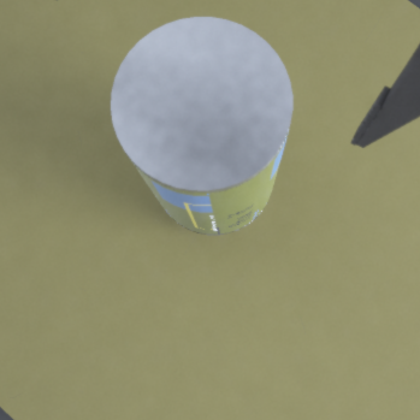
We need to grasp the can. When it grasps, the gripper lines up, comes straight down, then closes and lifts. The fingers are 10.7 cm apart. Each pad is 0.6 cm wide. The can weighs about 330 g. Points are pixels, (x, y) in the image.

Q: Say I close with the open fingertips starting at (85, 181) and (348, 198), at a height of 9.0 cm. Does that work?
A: No
